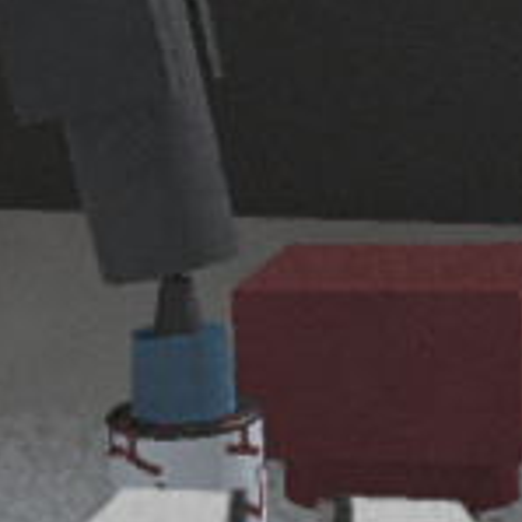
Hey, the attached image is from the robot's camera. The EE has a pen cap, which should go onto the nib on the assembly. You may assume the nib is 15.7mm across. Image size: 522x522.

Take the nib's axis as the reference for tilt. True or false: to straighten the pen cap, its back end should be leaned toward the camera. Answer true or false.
true
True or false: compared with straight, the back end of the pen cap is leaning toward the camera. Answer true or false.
false
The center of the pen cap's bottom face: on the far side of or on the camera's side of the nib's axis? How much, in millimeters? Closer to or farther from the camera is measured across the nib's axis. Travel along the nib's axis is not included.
Hard to tell from this view: somewhere between 9.0 mm to the camera's side and 4.0 mm to the far side. I'd look again from closer, or from another side.
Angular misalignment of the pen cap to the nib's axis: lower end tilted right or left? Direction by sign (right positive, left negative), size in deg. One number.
10
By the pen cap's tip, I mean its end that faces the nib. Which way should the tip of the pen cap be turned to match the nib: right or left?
Left
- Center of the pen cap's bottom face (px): (171, 267)
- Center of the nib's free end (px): (175, 277)
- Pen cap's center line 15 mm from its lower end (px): (148, 168)
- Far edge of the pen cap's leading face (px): (171, 258)
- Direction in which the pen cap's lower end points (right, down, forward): [0.20, 0.96, 0.17]
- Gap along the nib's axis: 1.9 mm
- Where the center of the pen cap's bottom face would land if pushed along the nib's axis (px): (172, 280)
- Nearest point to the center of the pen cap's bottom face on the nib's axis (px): (175, 264)
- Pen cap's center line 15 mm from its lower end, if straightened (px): (165, 167)
